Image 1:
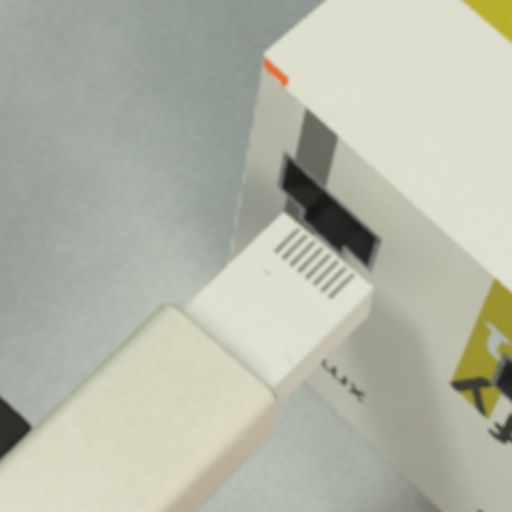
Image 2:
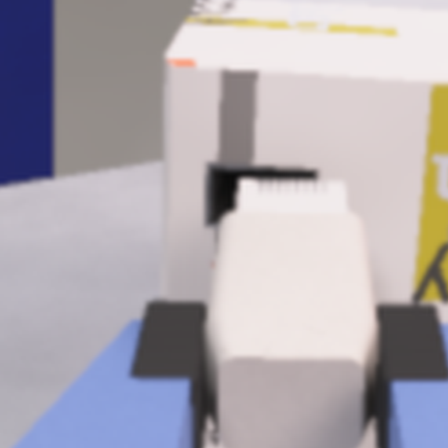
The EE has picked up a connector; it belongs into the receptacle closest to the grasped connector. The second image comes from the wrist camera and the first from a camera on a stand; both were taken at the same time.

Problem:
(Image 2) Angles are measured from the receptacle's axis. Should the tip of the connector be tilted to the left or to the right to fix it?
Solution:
The tip should be tilted to the right.
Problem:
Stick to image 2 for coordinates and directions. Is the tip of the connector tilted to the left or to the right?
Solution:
The tip is tilted to the left.
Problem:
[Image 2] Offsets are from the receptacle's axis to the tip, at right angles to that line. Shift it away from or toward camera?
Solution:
Away
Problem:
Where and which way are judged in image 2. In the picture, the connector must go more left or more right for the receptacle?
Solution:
More left
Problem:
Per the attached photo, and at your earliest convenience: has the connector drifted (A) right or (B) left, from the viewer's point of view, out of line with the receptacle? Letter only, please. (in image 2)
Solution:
A
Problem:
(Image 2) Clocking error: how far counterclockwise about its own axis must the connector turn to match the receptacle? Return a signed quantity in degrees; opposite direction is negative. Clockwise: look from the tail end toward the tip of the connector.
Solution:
-2
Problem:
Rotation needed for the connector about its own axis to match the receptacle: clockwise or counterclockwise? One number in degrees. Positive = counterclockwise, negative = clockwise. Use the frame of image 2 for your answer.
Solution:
-2
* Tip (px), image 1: (327, 262)
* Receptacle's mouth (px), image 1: (328, 212)
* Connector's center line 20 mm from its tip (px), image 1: (186, 401)
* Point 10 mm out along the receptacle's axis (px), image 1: (256, 275)
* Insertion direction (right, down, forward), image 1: [0.73, -0.61, 0.30]
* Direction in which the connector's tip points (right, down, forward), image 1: [0.71, -0.65, 0.28]
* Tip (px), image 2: (292, 208)
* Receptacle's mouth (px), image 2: (260, 198)
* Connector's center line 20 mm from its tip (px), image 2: (291, 282)
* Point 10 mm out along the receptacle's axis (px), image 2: (254, 229)
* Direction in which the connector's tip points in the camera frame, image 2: [-0.02, -0.41, 0.91]
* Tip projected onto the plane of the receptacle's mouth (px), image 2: (293, 195)
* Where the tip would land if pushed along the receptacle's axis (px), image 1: (357, 235)
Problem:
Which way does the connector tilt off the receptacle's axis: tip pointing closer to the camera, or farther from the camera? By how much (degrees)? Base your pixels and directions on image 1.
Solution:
1° closer
